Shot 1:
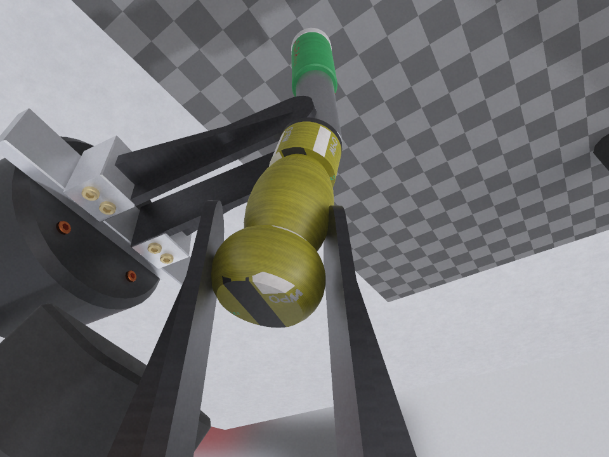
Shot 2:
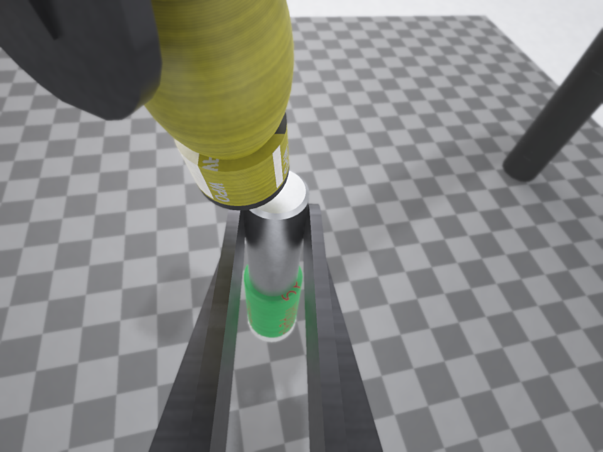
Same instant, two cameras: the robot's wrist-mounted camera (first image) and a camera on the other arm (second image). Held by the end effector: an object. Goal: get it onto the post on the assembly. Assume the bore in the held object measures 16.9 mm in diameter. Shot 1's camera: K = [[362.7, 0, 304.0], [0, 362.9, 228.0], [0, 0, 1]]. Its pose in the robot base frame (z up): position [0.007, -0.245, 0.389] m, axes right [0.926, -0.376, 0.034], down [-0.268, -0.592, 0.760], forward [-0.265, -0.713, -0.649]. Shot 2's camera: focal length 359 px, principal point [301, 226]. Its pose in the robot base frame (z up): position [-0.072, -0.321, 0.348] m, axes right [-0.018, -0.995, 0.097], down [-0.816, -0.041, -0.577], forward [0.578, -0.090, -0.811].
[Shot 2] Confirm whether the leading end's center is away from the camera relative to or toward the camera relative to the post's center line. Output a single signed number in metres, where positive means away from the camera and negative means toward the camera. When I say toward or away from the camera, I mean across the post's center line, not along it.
-0.0003
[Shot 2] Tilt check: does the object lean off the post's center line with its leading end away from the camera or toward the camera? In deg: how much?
12° away
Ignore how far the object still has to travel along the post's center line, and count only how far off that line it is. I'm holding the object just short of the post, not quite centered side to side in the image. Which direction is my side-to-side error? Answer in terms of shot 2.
Leftward.
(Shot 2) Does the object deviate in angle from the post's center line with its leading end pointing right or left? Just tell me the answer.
Right
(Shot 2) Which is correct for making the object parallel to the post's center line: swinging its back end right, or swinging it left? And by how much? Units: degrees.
5° right
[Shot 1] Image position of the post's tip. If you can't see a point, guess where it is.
[320, 147]
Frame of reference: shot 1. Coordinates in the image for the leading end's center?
[311, 144]
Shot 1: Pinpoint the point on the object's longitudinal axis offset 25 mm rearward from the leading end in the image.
[294, 196]
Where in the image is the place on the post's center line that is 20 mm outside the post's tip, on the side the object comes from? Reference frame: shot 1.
[323, 185]
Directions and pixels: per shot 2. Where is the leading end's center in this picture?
[242, 168]
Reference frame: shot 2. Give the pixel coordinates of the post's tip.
[275, 189]
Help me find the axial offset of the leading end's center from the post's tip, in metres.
0.0073
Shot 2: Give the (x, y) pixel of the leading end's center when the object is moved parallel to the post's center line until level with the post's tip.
[244, 190]
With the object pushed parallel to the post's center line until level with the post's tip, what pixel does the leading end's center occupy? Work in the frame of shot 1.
[310, 132]
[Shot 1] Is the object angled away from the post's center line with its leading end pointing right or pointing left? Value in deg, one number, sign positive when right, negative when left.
13
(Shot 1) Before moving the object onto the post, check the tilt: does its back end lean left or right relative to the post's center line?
Left
